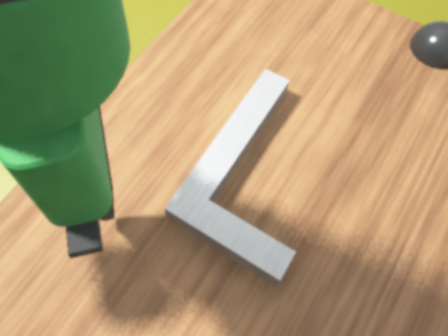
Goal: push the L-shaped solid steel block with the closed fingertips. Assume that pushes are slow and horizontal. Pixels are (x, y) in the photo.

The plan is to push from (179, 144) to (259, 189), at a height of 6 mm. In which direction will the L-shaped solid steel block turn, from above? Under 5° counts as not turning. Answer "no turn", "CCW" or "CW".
no turn
